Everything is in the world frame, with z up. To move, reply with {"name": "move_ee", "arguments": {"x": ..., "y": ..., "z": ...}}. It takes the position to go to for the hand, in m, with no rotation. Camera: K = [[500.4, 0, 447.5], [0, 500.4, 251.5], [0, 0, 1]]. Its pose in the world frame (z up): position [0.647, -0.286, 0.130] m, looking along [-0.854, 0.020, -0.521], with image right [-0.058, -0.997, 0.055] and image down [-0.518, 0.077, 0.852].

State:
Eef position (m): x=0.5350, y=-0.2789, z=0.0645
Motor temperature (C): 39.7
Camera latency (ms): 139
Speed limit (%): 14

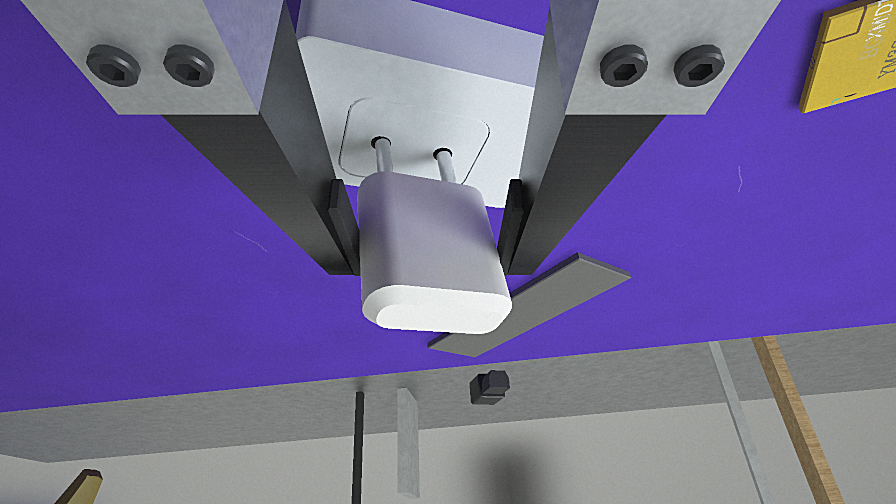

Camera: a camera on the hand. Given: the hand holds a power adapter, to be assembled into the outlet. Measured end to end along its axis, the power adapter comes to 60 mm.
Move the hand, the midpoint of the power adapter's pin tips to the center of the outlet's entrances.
{"name": "move_ee", "arguments": {"x": 0.5345, "y": -0.2785, "z": 0.0638}}
